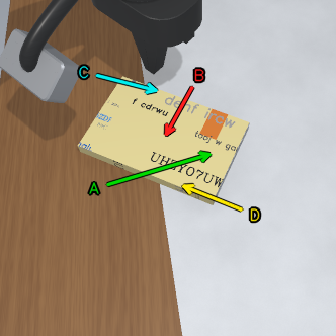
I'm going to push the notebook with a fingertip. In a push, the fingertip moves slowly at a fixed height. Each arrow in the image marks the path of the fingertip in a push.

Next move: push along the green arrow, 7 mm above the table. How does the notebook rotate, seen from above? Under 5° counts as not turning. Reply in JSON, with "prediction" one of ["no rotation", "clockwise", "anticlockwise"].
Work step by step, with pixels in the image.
The push goes from (108, 184) to (209, 154).
In the image, it goes mostly right.
The center of mass is at (165, 137).
The push's line passes below the center of mass.
Pushing right, below the center of mass, turns it counterclockwise.
Answer: {"prediction": "anticlockwise"}
